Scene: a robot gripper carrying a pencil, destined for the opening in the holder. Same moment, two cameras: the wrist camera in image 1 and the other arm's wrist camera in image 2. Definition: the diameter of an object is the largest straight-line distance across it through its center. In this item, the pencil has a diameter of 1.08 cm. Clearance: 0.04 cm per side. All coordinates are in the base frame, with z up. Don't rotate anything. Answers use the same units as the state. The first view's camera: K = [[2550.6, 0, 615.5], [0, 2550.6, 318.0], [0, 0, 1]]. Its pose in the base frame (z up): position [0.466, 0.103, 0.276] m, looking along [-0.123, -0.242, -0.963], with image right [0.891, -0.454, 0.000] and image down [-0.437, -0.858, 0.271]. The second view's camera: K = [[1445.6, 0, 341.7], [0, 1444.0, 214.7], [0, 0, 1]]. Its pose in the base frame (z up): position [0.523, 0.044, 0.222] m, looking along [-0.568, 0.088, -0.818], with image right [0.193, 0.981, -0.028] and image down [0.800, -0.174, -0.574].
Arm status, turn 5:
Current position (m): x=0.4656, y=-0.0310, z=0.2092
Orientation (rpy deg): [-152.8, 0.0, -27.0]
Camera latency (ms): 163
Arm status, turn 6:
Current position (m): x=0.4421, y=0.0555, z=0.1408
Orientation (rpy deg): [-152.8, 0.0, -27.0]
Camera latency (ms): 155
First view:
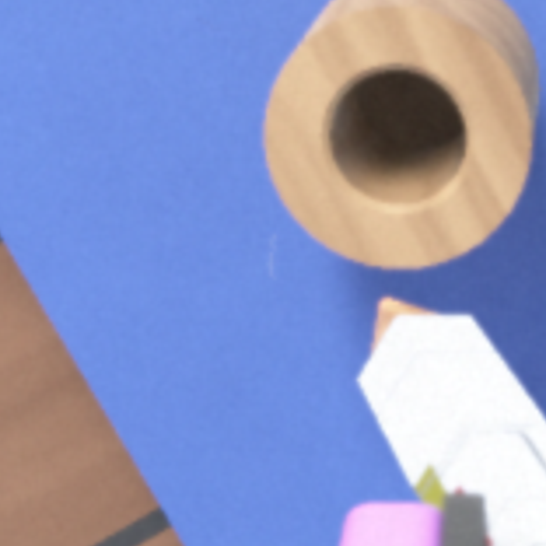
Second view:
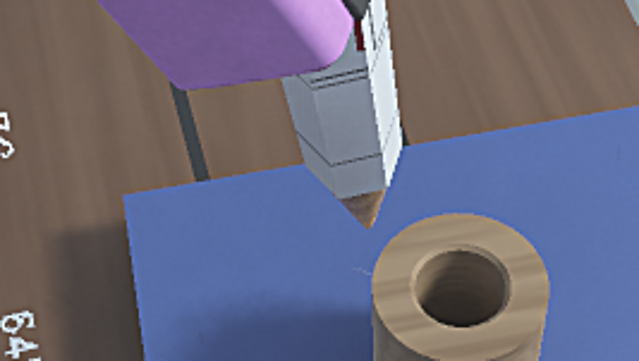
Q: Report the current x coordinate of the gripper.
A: 0.4421 m

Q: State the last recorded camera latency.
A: 155 ms
